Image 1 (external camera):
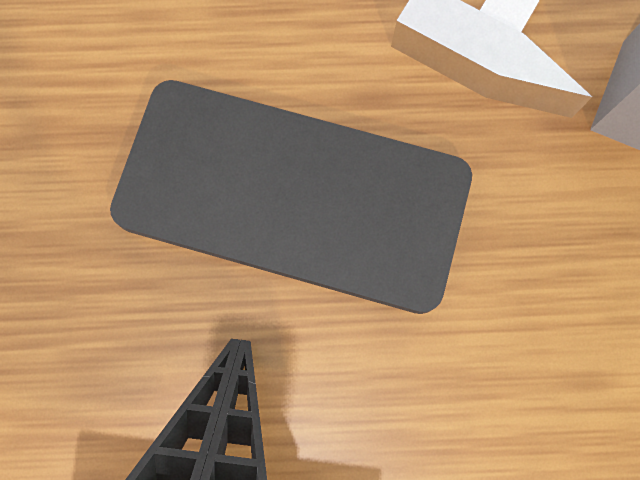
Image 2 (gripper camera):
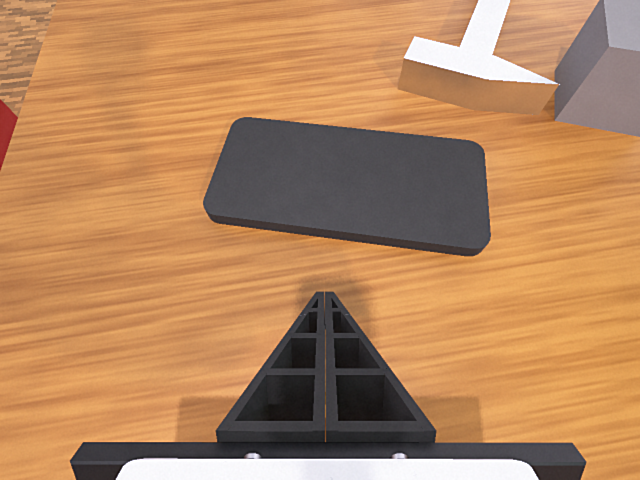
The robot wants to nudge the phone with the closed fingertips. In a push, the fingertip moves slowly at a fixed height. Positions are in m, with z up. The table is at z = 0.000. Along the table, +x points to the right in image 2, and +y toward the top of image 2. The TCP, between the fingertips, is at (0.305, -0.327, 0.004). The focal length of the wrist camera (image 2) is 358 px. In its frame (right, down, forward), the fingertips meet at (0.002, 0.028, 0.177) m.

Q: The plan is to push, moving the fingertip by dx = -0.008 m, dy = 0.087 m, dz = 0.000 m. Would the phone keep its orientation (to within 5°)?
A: No.
